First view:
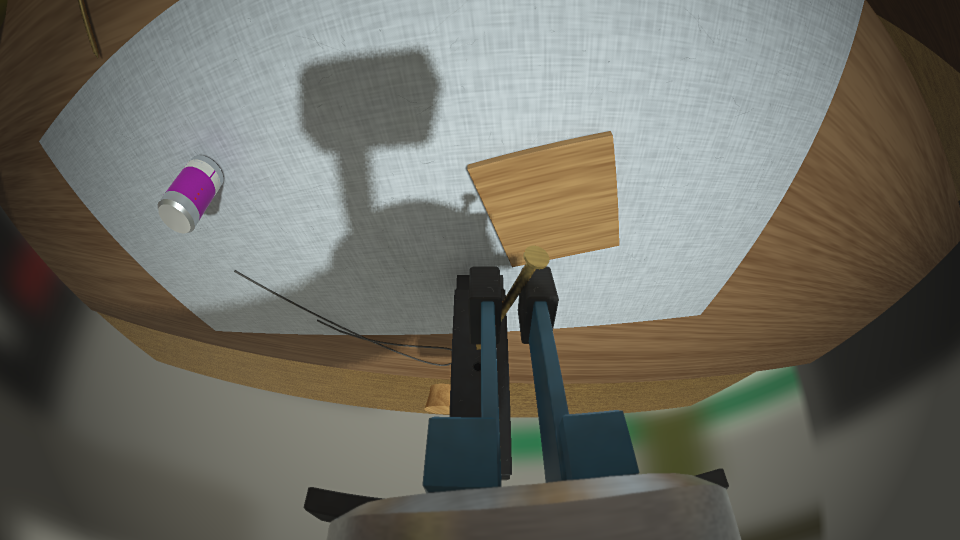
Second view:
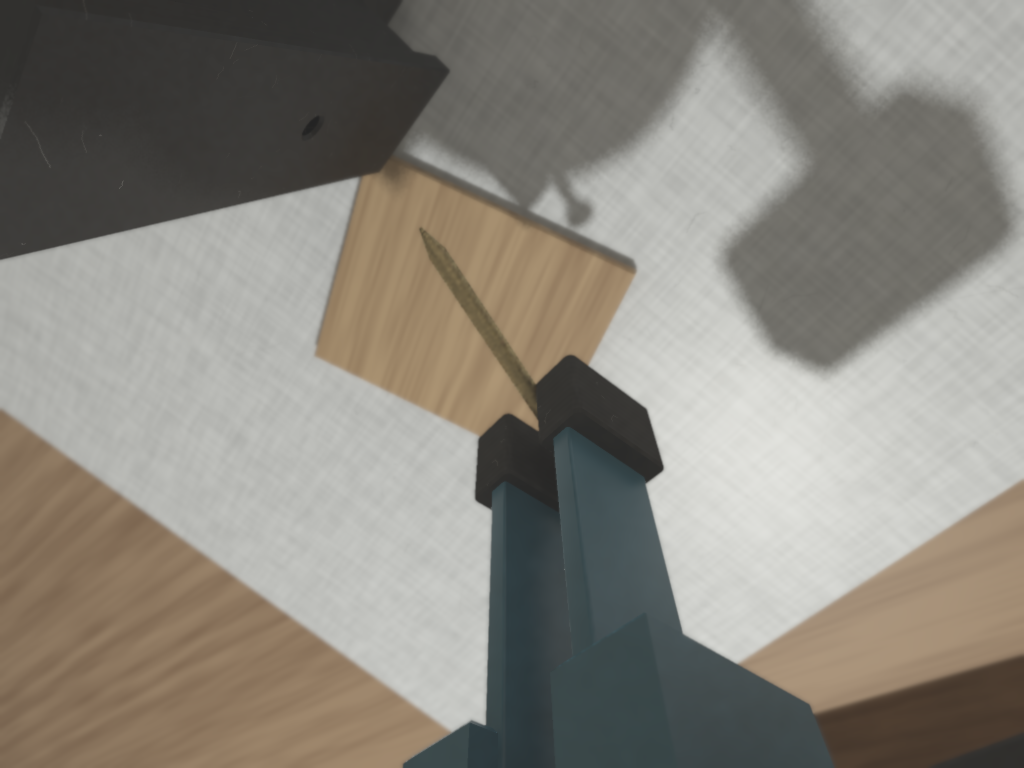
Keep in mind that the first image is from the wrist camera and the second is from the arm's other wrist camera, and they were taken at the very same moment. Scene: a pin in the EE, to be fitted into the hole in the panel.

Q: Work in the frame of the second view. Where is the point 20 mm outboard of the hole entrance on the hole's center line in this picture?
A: [400, 210]
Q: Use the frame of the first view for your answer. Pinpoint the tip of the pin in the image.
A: [477, 349]
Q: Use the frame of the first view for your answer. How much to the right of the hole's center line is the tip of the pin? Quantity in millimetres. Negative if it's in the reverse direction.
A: 0
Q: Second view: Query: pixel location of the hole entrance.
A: [313, 127]
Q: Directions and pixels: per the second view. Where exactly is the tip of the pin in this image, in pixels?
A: [419, 227]
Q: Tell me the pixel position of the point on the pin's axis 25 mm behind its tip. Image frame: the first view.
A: [492, 326]
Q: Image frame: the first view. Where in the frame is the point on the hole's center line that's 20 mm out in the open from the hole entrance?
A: [477, 352]
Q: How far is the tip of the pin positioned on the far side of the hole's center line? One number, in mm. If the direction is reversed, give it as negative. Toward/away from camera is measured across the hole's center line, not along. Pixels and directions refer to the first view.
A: -1
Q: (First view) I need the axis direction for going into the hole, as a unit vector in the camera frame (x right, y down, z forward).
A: [0.00, 0.59, 0.81]
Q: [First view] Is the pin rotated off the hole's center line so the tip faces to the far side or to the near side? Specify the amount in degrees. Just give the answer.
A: 1.0° to the far side
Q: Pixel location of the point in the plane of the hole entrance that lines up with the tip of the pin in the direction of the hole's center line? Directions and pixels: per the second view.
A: [311, 126]
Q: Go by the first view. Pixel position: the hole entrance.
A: [478, 366]
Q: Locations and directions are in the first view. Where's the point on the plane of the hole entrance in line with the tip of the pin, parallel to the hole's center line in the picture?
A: [477, 367]
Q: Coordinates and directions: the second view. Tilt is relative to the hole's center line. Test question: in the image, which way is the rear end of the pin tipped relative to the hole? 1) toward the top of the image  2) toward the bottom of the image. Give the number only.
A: 2
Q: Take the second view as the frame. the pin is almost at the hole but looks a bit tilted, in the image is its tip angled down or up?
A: its tip is angled up.
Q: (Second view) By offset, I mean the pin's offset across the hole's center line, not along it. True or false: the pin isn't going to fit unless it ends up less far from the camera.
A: False
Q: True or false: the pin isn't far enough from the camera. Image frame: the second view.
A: True
